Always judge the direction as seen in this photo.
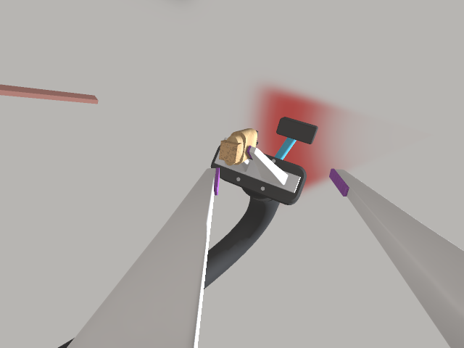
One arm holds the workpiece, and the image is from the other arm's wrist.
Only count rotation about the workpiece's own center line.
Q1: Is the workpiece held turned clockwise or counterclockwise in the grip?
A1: Counterclockwise
